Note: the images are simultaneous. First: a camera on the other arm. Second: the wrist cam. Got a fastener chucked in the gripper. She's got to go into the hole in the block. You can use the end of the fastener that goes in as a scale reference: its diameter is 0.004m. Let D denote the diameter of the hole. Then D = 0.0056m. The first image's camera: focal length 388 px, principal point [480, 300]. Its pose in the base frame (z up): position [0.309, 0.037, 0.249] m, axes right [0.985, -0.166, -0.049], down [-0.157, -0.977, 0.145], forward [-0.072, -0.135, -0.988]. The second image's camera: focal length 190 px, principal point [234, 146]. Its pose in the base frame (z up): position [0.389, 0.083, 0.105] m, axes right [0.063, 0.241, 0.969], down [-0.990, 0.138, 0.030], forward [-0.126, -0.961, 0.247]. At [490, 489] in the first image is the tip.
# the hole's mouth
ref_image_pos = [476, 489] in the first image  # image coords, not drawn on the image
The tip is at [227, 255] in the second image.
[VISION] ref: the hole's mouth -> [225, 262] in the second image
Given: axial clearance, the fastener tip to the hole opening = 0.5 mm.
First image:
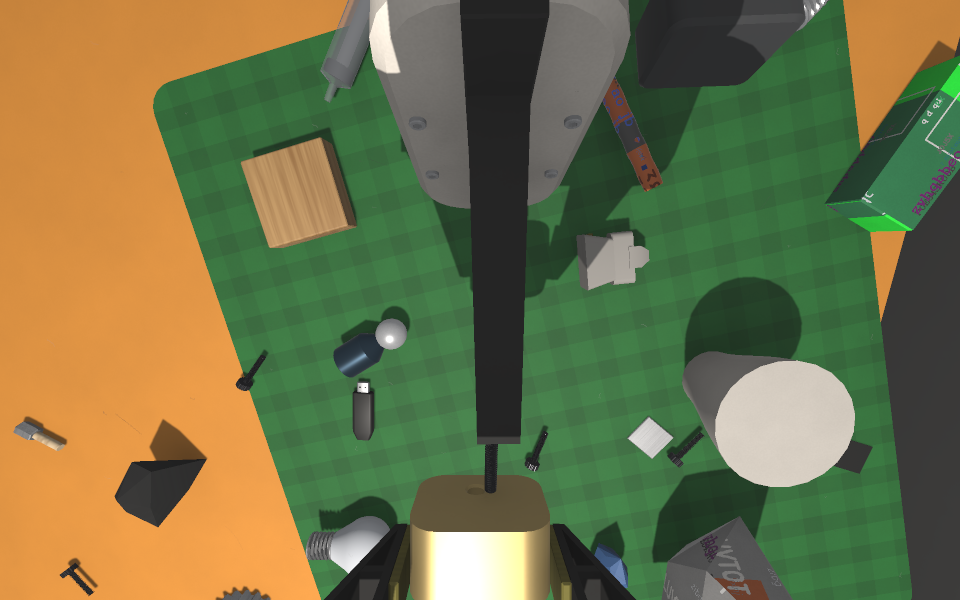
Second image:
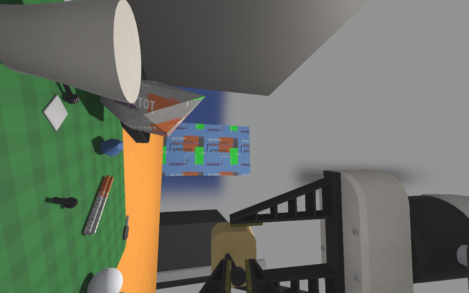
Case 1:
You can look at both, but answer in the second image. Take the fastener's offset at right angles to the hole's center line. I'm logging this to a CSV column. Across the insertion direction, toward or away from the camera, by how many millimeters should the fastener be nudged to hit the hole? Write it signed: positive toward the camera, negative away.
-4.5

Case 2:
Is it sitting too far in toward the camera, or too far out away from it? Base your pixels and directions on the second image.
Too far in toward the camera

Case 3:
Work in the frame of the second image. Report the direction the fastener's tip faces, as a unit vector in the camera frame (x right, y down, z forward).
[-0.30, 0.05, 0.95]

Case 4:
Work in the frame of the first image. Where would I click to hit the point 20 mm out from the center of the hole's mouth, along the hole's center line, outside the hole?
[476, 426]

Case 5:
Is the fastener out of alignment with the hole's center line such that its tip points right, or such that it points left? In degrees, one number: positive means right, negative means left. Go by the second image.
-11

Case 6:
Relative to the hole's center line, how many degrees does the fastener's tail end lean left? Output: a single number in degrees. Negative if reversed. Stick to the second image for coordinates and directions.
-11

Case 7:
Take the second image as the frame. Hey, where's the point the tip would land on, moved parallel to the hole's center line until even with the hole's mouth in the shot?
[227, 255]

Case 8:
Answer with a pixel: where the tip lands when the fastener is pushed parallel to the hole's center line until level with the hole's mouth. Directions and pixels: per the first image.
[490, 491]

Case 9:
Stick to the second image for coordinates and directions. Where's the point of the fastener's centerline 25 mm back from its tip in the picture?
[238, 277]

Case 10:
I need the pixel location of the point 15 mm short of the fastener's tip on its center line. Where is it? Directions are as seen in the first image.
[491, 446]

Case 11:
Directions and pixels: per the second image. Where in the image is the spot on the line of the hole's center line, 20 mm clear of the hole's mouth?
[227, 280]

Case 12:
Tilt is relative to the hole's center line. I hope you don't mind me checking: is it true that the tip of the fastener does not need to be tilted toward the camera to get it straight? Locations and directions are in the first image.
No

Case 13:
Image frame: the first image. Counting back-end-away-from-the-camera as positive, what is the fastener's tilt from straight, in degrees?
-11 degrees
